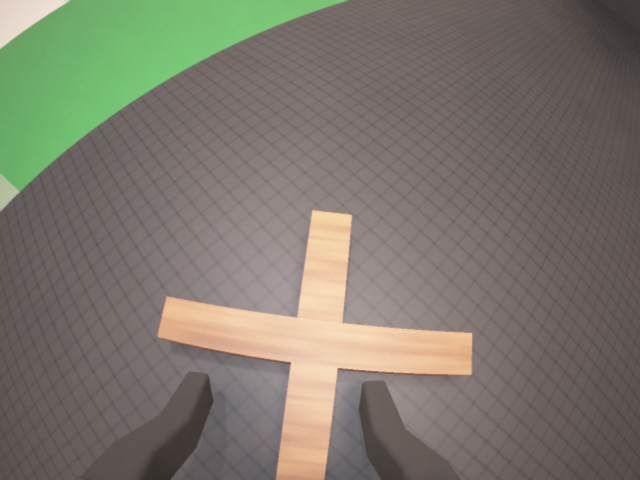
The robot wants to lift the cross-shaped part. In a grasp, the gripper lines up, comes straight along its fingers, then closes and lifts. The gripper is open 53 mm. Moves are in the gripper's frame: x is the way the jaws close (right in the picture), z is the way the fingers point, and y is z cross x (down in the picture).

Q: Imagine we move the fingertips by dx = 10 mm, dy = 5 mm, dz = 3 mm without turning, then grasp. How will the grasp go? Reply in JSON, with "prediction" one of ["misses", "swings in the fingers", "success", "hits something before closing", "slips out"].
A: {"prediction": "success"}
